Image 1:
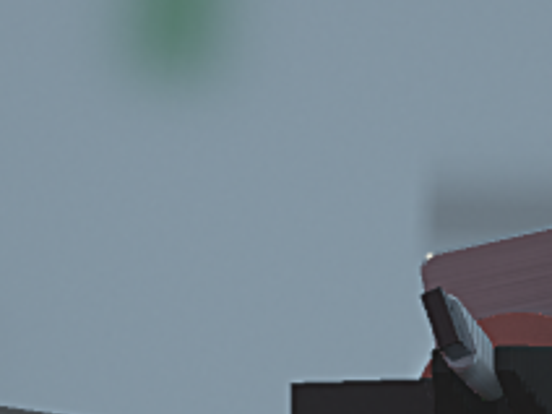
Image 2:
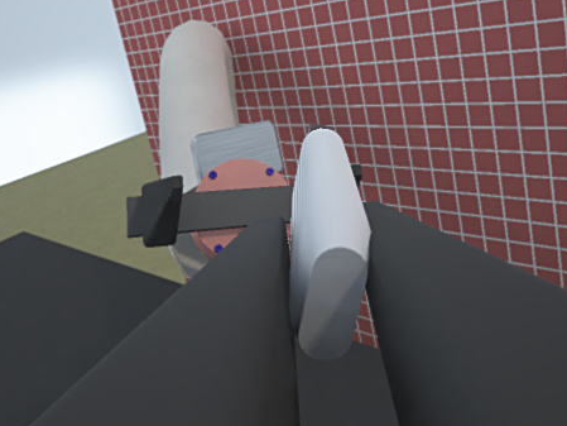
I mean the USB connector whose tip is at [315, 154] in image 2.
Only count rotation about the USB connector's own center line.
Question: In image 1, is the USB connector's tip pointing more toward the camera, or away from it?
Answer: toward
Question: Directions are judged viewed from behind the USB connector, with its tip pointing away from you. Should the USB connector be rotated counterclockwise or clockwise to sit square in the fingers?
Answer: counterclockwise
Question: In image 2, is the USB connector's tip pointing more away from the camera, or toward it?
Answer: away
